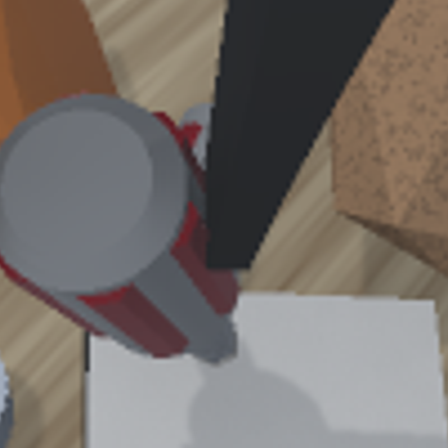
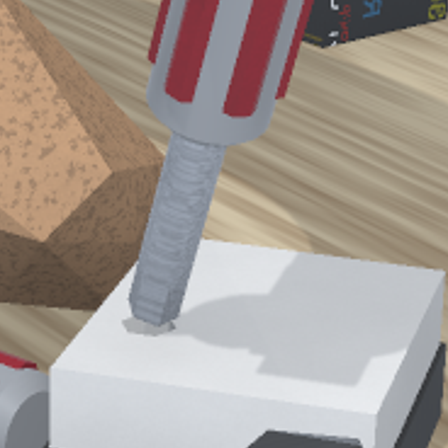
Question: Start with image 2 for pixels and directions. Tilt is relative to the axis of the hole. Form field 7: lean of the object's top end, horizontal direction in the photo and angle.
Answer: Right, 10°

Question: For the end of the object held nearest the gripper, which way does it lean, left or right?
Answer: right

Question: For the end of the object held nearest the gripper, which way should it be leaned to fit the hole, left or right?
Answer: left

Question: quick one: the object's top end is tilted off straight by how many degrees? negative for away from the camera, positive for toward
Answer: +18°

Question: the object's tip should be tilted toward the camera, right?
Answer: yes
